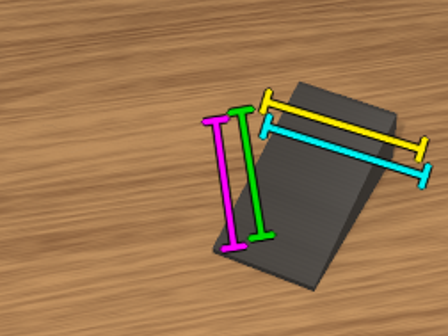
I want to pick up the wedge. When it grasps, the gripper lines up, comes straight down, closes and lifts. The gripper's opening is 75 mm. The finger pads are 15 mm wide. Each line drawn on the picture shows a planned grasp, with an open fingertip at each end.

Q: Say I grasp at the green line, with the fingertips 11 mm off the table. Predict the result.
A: It slips out of the fingers as they lift.
